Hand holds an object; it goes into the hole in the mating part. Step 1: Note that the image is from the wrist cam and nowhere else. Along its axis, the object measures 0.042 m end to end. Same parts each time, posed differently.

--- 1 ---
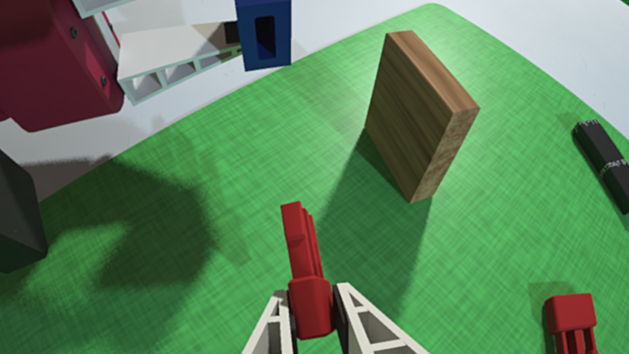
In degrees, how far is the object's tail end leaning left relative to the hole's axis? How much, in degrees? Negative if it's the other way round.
0.9
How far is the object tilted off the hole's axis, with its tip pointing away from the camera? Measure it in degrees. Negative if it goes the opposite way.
-1.6
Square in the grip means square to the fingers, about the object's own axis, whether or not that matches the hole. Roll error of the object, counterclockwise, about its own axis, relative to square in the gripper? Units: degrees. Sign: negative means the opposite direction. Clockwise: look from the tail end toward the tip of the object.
13.8
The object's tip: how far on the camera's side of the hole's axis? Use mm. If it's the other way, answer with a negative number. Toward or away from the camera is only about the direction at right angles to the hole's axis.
-8.5

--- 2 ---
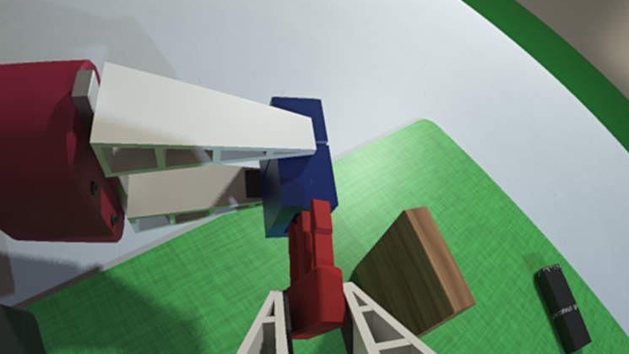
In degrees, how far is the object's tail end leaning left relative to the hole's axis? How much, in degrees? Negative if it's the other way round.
4.1
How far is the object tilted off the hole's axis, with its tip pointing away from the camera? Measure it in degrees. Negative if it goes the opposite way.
8.2
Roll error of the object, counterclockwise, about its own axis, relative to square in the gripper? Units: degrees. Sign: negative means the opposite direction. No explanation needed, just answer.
-22.3
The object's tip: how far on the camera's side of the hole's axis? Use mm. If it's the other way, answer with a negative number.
17.0

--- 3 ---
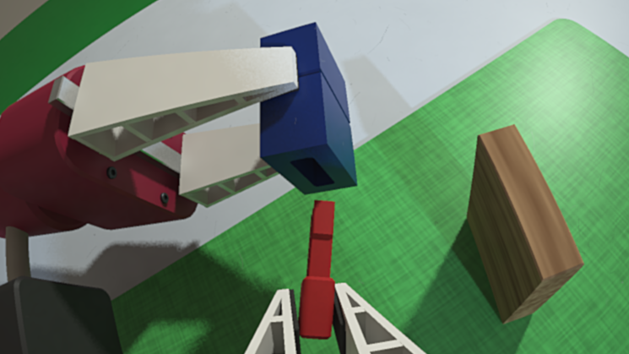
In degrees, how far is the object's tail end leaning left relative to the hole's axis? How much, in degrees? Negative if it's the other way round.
7.9
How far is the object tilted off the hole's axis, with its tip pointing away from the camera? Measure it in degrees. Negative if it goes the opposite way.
-1.8
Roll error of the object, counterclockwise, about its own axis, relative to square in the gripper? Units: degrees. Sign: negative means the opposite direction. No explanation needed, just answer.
0.3
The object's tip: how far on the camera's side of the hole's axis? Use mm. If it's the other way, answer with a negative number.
-6.7
